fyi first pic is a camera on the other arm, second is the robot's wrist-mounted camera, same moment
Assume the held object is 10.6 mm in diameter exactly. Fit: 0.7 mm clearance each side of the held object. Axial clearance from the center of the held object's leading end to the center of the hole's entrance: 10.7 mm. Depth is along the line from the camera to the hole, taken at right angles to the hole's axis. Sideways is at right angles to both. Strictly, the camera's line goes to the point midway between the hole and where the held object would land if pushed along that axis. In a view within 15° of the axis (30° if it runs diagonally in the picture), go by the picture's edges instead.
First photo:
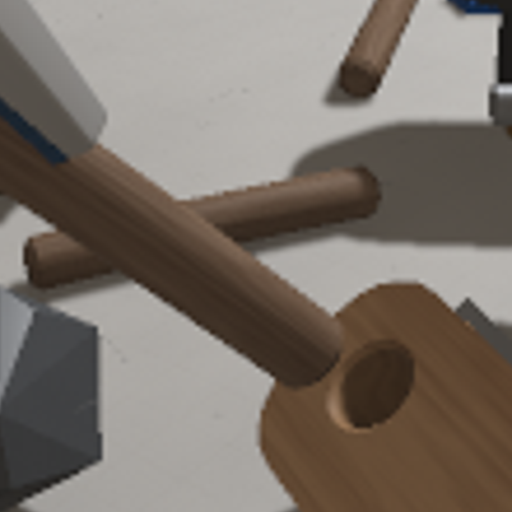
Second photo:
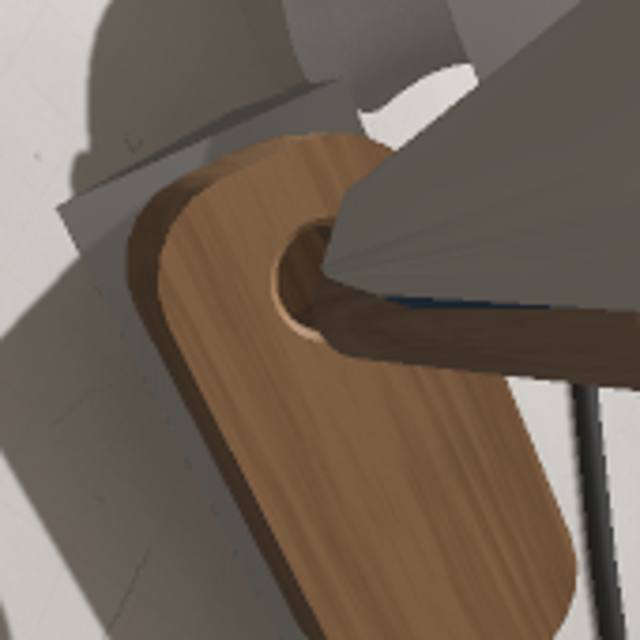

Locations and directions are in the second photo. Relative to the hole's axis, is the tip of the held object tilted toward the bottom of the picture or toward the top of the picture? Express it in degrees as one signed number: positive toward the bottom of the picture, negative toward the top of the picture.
5
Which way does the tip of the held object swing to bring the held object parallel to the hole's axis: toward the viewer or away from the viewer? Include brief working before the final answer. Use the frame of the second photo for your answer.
If it were straight, the held object would be seen about 22° from end-on
It's seen about 14° from end-on
Its back end leans 22 - 14 = 8° toward the viewer, so its tip points away from the viewer
=> Toward
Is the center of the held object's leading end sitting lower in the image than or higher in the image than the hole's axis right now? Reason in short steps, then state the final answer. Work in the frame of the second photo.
Tip at (361, 306), hole at (331, 279)
Gap along the axis ≈ 10.7 mm
Pushed straight in, it lands at (325, 295)
Its miss has a component of 16.9 px toward the bottom of the picture
Scale that way ≈ 9.14 px/mm
Offset = 16.9 / 9.14 = 1.8 mm
=> Lower
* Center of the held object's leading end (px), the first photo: (320, 359)
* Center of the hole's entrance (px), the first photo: (370, 384)
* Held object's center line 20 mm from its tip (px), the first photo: (203, 274)
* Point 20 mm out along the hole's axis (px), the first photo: (278, 310)
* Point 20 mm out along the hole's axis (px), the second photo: (404, 299)
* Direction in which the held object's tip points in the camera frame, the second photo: [-0.35, 0.02, 0.94]
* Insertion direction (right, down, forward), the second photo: [-0.46, -0.11, 0.88]
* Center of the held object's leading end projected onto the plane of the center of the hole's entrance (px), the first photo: (367, 397)
